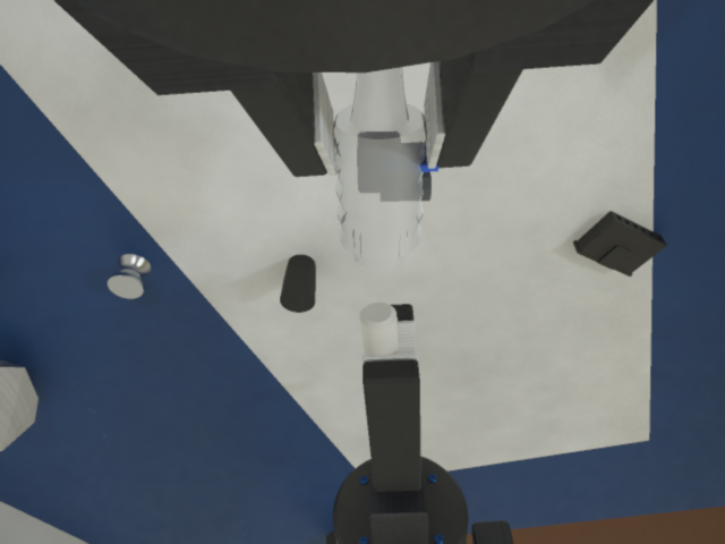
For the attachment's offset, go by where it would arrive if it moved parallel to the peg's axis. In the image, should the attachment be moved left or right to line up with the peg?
Left
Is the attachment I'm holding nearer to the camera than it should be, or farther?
It's farther than it should be.
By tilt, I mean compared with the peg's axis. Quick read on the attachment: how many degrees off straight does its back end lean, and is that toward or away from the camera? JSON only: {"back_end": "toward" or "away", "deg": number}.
{"back_end": "away", "deg": 2}
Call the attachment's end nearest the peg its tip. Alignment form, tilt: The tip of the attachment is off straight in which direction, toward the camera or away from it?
The tip is off straight by 2° toward the camera.
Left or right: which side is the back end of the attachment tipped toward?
Right
